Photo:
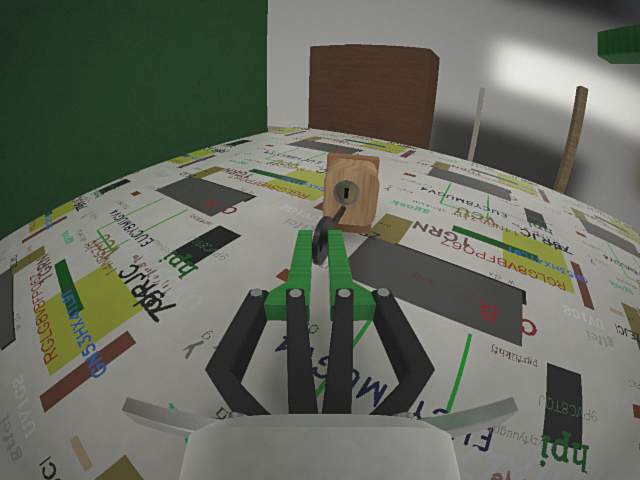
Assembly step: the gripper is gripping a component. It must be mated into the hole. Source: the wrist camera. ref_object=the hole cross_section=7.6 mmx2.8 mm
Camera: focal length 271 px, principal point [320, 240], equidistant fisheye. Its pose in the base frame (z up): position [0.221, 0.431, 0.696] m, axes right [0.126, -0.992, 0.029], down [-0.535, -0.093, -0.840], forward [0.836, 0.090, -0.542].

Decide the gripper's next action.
Swing the component's rear end 13° right, pivoting on its leading end. Move the component 10.5 mm toward the camera. Then slide it straight in.
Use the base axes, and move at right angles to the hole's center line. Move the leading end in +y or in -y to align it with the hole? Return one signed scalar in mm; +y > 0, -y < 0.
-0.6
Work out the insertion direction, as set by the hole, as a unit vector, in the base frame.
[1.00, 0.00, 0.00]
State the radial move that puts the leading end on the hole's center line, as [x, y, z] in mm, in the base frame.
[0.0, -0.6, 10.5]
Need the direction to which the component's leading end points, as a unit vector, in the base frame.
[0.97, -0.23, 0.01]
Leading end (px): [344, 208]
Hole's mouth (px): [346, 193]
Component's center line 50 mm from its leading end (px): [317, 248]
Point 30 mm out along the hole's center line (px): [344, 213]
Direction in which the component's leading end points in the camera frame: [0.35, -0.51, 0.79]
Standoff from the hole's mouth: 1.6 mm
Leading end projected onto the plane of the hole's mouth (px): [344, 207]
